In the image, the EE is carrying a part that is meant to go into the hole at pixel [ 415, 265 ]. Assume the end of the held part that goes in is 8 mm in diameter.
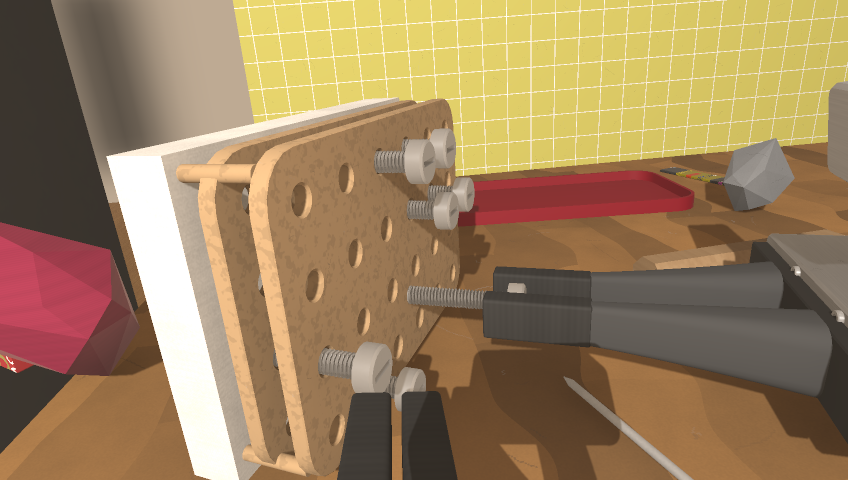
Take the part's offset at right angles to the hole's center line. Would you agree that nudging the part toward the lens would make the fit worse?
Yes
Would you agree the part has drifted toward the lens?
Yes
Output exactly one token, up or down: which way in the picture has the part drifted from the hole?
down
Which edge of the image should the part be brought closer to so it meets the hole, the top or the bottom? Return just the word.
top
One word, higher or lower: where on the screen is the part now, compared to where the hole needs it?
lower
